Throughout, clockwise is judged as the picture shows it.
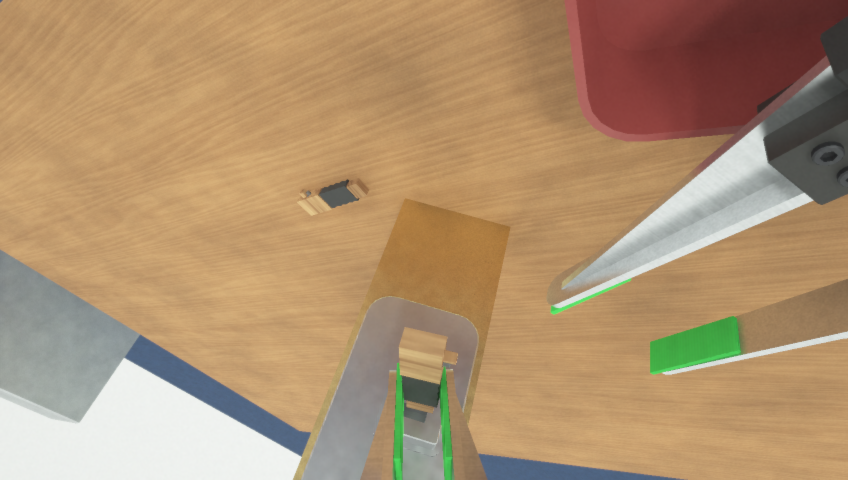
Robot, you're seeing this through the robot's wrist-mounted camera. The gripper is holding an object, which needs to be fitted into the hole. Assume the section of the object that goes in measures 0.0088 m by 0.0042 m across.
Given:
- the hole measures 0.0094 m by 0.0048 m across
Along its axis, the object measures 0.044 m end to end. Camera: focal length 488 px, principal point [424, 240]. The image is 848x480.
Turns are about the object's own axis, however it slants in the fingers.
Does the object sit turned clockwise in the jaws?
yes
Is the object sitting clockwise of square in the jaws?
yes
